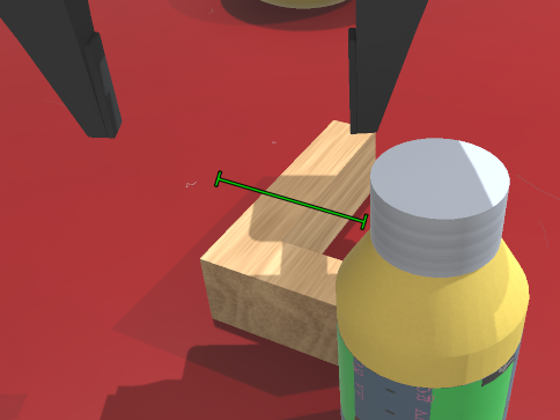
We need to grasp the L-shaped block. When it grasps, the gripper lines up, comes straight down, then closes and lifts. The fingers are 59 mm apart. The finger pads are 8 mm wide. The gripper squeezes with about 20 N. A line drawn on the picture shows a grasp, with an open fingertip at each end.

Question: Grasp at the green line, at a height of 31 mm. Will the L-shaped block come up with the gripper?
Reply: No.
